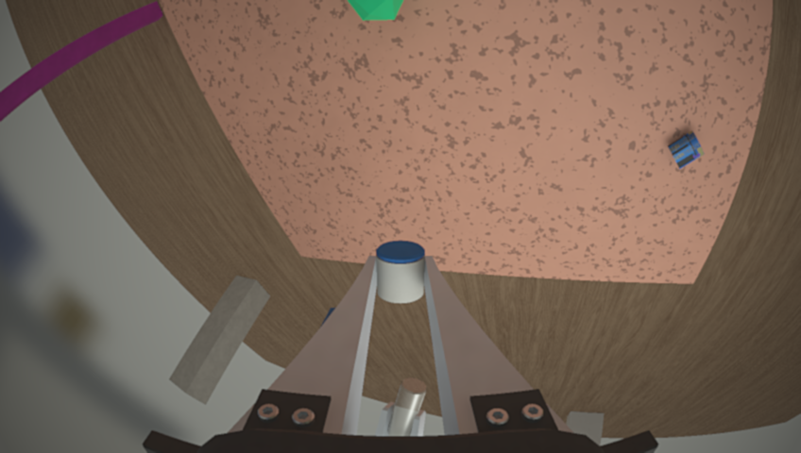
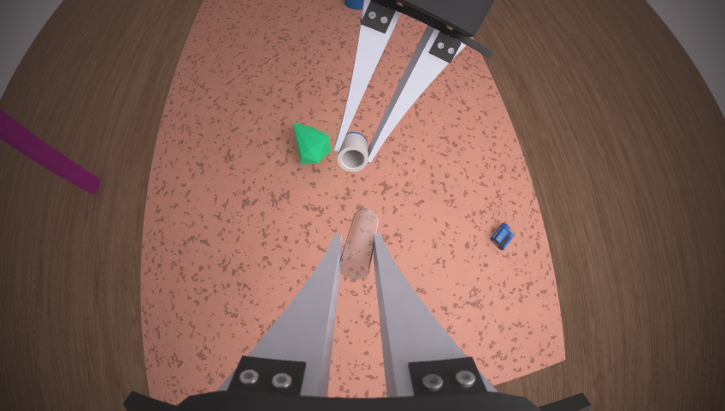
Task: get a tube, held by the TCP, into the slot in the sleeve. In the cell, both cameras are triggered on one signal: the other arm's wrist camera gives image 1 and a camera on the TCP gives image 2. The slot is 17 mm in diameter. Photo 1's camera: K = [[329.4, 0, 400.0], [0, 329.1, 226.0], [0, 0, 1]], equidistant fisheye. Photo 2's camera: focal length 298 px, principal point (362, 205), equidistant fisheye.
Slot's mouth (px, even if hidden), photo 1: (400, 291)
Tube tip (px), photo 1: (414, 384)
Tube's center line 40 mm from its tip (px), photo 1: (400, 427)
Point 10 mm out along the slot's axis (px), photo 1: (400, 307)
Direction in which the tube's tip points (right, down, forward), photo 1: [0.21, -0.96, -0.20]
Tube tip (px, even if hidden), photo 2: (366, 218)
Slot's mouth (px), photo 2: (352, 159)
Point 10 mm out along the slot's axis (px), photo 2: (352, 167)
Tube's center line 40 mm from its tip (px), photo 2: (354, 263)
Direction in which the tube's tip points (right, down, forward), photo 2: [0.15, -0.55, 0.82]
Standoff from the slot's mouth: 64.1 mm
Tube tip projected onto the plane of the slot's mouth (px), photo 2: (364, 158)
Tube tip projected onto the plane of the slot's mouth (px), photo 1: (417, 295)

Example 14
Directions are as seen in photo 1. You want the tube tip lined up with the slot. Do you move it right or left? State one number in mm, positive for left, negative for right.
8.5

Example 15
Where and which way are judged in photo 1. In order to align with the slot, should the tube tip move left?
Yes

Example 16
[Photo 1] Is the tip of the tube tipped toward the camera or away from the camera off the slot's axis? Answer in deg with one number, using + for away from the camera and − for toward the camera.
6.4

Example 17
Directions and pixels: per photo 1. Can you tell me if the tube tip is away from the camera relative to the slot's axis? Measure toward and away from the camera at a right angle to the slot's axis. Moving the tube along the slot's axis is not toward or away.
No

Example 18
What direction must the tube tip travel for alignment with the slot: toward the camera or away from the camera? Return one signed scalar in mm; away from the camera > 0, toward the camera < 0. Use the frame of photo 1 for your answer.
4.4

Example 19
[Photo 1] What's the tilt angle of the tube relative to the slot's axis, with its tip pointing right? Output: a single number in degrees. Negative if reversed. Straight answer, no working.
12.2

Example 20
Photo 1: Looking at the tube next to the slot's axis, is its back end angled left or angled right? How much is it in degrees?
Left, 12.2 degrees

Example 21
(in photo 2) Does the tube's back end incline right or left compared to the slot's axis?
Left

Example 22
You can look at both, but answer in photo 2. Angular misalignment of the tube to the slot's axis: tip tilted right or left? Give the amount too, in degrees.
Right, 9.4 degrees

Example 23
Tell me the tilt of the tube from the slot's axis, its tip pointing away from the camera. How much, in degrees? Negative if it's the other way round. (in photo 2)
10.1

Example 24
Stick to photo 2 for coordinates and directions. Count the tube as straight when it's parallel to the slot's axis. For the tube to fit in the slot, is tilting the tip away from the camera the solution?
No
